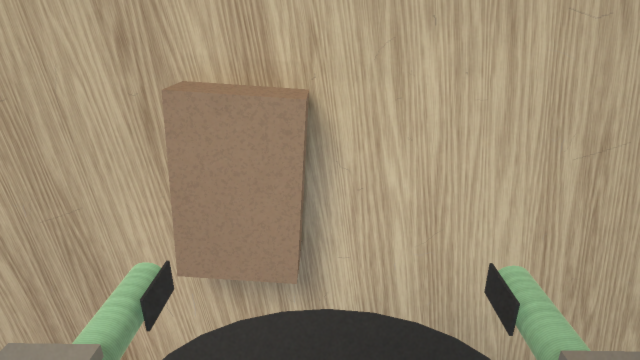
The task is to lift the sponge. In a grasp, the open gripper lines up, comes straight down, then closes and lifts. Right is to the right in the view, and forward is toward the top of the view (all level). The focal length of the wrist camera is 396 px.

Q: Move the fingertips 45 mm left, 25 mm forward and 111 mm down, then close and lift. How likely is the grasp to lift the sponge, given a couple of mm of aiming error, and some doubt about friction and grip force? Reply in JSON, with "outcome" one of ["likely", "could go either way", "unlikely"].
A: {"outcome": "likely"}
